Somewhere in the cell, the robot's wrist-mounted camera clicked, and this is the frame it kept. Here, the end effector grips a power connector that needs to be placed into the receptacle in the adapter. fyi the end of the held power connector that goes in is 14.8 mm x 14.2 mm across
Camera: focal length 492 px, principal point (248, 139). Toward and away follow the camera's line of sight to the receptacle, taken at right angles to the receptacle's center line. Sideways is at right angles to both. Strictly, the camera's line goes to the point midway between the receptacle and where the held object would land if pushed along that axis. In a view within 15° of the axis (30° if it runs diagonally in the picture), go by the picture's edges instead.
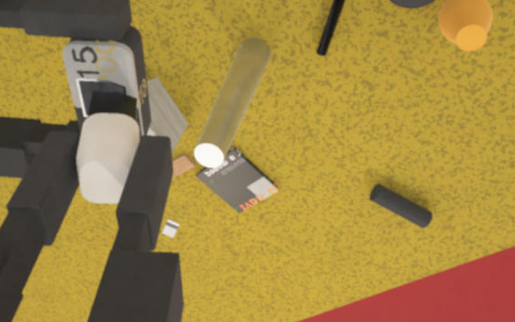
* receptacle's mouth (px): (103, 99)
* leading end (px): (115, 108)
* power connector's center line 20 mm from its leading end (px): (110, 144)
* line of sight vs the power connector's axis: 35.6°
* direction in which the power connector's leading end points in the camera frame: [-0.13, -0.63, 0.77]
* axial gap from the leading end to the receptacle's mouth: 1.4 mm
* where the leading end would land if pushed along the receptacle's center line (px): (116, 106)
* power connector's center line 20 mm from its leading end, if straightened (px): (99, 144)
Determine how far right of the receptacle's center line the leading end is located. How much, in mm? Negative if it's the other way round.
+4.8
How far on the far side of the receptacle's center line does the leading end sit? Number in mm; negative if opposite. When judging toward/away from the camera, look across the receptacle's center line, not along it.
+0.6
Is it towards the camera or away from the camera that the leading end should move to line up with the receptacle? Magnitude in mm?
0.6 mm towards
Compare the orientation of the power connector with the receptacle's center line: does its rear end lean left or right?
right
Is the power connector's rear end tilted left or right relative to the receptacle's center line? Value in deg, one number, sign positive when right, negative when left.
+9.1
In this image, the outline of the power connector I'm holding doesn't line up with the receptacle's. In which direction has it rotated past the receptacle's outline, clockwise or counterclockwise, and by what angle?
Clockwise, 7.2°.
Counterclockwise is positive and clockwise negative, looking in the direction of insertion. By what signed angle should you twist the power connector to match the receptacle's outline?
+7.2°
